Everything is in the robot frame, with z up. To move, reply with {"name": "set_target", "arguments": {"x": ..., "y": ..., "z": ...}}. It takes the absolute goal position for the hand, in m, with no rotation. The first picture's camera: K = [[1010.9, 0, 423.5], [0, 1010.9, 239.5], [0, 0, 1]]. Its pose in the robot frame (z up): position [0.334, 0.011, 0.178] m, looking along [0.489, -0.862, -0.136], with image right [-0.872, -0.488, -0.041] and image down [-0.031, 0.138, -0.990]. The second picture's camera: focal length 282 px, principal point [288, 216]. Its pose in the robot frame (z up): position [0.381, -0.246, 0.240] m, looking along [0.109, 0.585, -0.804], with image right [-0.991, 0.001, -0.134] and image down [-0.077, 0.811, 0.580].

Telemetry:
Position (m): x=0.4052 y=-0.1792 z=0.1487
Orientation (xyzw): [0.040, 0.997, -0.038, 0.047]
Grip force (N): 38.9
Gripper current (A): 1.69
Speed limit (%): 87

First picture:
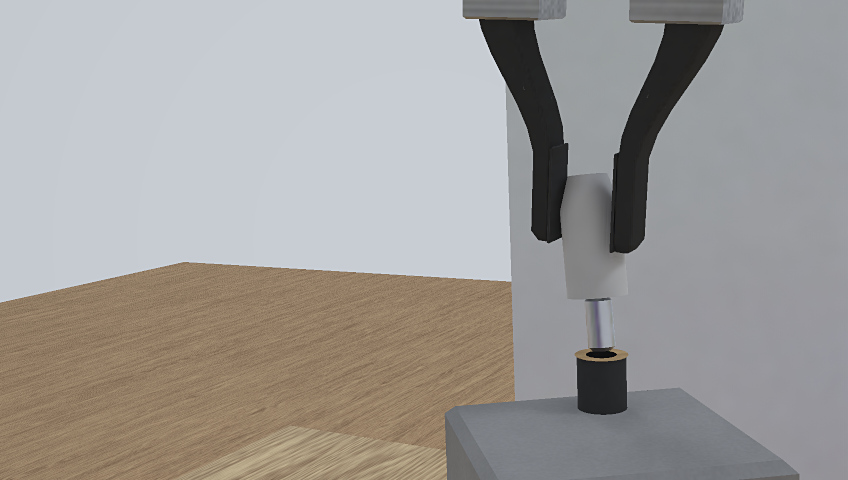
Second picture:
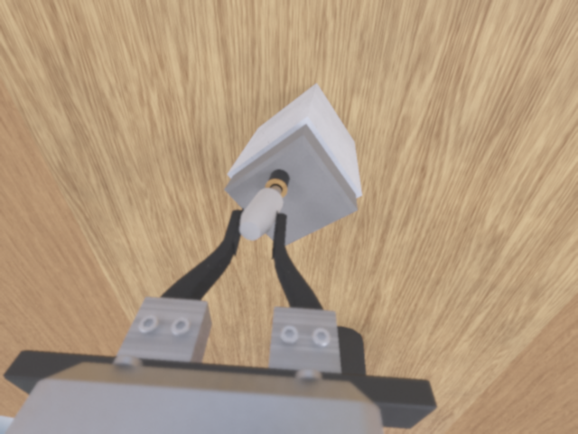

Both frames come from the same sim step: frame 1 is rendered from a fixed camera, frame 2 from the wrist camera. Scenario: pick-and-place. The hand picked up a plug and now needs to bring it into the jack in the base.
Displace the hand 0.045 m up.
{"name": "set_target", "arguments": {"x": 0.4052, "y": -0.1792, "z": 0.1937}}
